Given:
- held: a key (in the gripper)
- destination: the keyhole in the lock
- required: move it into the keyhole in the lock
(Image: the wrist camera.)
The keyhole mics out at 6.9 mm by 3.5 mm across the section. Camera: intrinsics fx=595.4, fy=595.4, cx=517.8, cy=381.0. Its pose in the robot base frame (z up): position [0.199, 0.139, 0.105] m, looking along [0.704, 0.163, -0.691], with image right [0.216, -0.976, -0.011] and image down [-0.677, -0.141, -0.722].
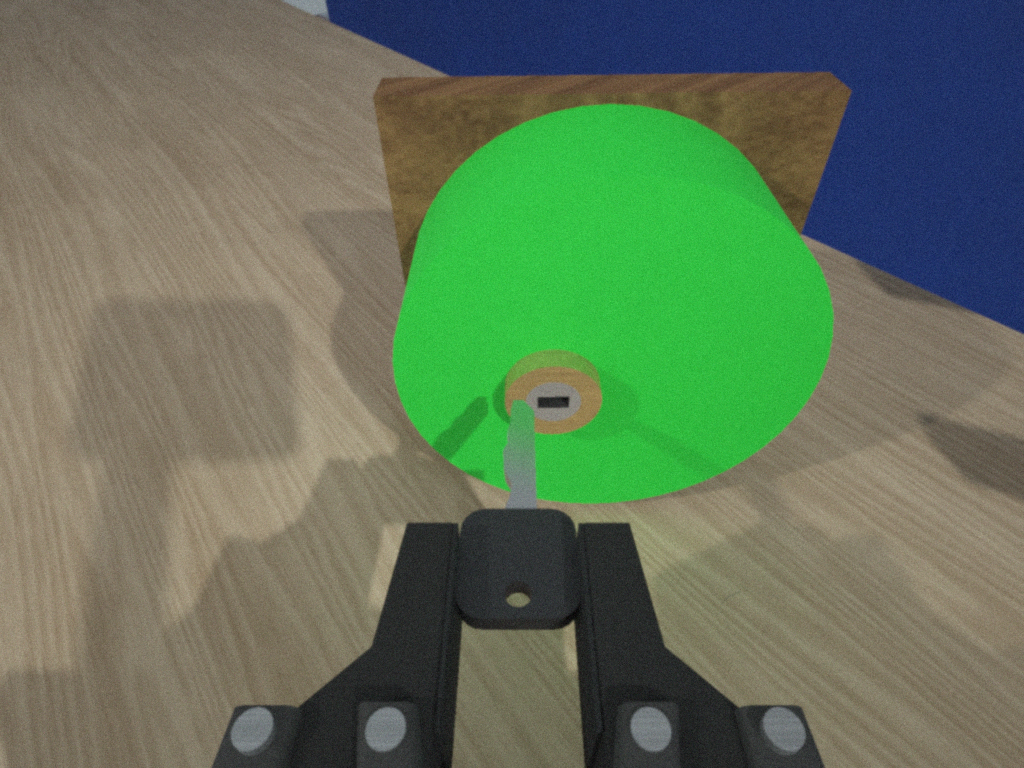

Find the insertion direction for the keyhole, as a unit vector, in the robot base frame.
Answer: [0.98, 0.22, 0.00]

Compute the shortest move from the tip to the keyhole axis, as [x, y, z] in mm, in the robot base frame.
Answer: [1.6, -7.4, -8.7]

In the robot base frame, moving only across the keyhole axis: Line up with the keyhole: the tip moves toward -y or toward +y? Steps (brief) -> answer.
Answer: Move to the right ≈ 7.3 mm, along [0.22, -0.98, 0.03]
Move further from the camera ≈ 9.0 mm, along [0.01, -0.03, -1.00]
y: 7.3 × -0.98 + 9.0 × -0.03 = -7.4 mm
=> -y

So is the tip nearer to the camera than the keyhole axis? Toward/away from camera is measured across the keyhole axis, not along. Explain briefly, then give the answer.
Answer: Tip at x=518, y=404, keyhole at x=553, y=402
Gap along the axis ≈ 9.1 mm
Pushed straight in, it lands at x=518, y=373
Its miss has a component of 30.1 px nearer to the camera
Scale that way ≈ 3.35 px/mm
Offset = 30.1 / 3.35 = 9.0 mm
=> Yes

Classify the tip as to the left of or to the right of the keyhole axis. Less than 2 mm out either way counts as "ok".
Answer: Left

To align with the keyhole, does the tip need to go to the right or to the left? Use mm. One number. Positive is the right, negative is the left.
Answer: 7.3
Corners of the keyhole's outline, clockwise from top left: x=537, y=396, x=569, y=396, x=568, y=407, x=537, y=407
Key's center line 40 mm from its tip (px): x=518, y=597
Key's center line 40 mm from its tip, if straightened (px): x=518, y=597
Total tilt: 0 degrees
